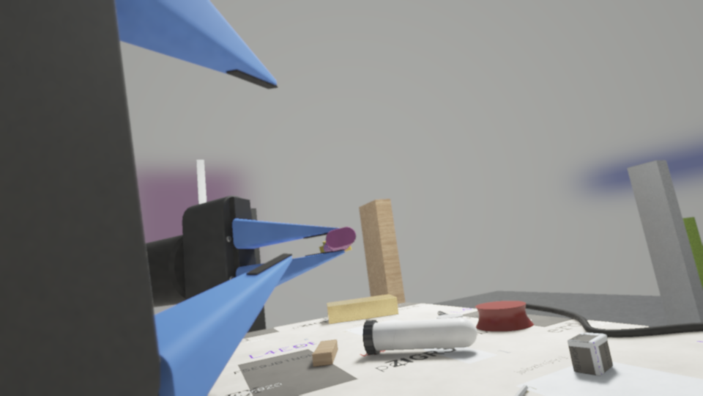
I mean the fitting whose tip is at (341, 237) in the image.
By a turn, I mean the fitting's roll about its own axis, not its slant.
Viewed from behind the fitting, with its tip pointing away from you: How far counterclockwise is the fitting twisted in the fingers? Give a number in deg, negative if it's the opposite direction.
-8
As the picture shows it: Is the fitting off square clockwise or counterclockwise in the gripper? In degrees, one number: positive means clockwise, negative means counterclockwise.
-8
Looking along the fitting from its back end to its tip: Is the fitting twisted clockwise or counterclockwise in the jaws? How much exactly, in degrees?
8 degrees clockwise
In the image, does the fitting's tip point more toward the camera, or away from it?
Toward
